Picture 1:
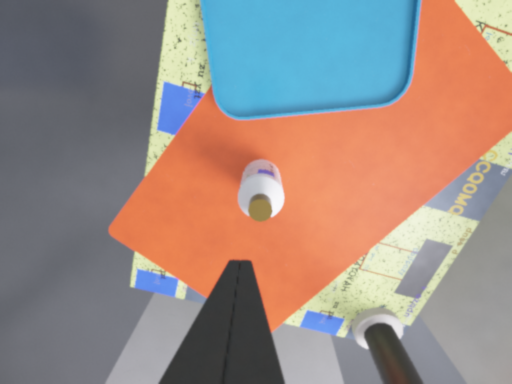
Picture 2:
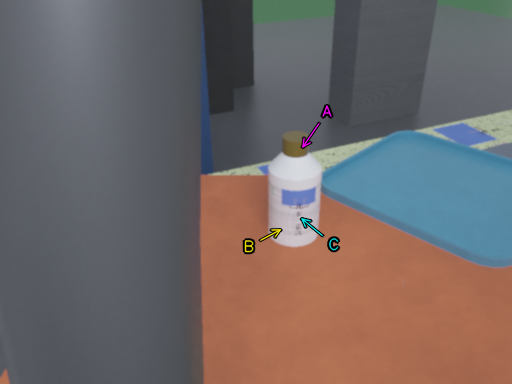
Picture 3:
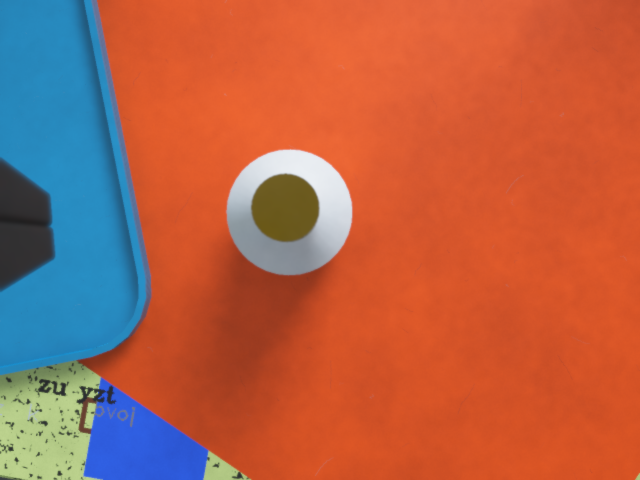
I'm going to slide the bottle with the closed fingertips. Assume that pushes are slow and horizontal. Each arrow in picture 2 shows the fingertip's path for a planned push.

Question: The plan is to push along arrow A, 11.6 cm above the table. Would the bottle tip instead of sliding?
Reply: Yes
